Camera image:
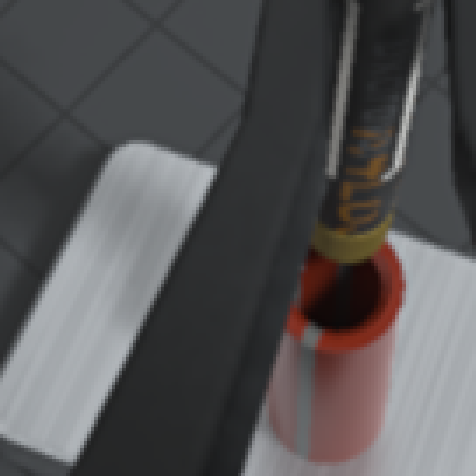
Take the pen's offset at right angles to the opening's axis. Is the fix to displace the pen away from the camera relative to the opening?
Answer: No
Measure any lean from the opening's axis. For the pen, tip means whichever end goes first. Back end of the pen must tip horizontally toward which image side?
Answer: Left
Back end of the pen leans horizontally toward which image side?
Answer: Right
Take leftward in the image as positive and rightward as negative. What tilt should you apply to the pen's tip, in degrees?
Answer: -2°
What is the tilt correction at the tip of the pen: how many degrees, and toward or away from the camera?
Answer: 3° toward the camera
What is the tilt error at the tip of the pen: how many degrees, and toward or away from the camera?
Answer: 3° away from the camera
